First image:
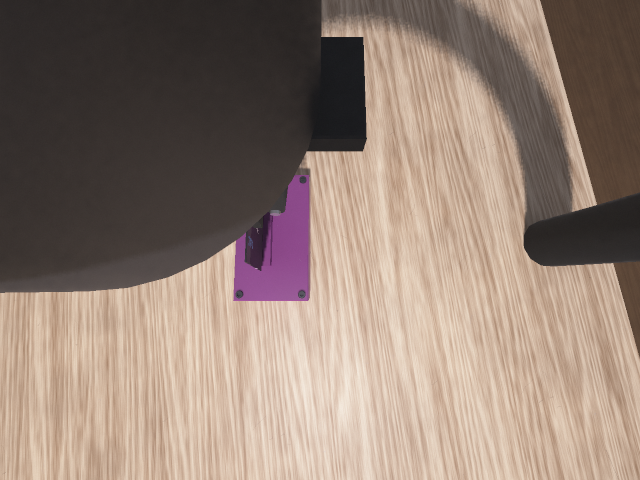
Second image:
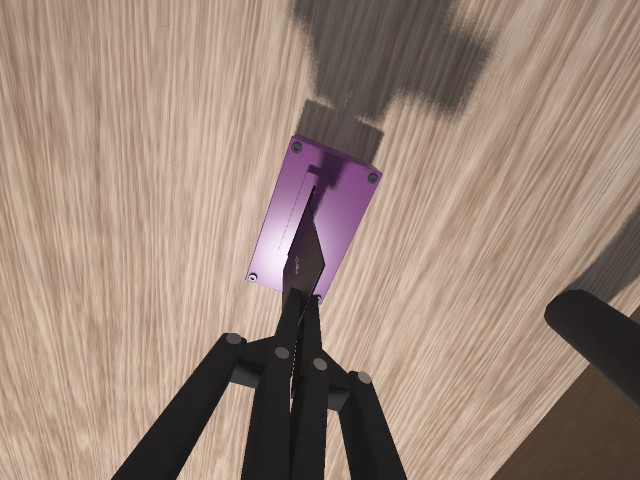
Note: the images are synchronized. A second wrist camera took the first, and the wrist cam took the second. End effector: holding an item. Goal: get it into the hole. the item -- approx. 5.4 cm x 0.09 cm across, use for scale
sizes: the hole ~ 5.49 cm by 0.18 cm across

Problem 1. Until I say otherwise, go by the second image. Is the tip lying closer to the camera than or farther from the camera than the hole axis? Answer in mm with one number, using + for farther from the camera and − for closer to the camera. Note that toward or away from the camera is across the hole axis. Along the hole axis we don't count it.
12
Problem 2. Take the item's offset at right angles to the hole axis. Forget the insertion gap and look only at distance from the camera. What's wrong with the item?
Too far from the camera.
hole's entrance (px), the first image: [262, 226]
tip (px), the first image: [262, 239]
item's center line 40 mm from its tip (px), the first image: [256, 230]
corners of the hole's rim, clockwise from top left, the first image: [262, 196], [264, 196], [262, 257], [260, 257]
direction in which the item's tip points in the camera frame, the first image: [-0.11, 0.17, 0.98]
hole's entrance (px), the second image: [300, 222]
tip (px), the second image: [295, 238]
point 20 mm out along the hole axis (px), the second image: [298, 233]
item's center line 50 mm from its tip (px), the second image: [298, 274]
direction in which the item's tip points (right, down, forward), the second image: [-0.11, -0.40, 0.91]
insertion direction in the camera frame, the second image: [0.01, -0.39, 0.92]
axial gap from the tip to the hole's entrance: 1 mm
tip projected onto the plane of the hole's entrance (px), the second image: [295, 237]
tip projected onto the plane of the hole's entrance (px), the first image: [262, 239]
